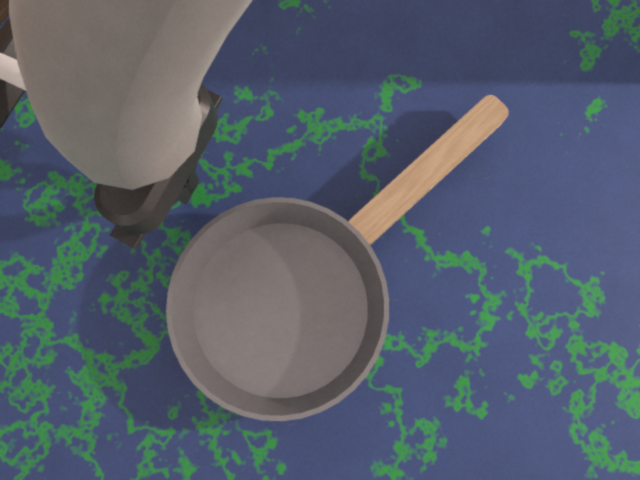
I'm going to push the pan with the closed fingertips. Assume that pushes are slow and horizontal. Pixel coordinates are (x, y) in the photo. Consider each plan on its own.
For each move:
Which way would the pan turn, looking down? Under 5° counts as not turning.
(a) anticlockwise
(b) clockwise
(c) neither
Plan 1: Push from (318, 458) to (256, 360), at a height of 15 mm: b
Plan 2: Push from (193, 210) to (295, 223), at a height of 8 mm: b
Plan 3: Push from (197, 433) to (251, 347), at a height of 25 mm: c
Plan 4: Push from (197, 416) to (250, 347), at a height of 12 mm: c
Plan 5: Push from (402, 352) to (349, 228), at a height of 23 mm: a
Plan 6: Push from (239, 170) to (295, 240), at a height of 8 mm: b
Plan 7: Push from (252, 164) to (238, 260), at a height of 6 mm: a
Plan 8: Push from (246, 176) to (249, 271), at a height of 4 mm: a
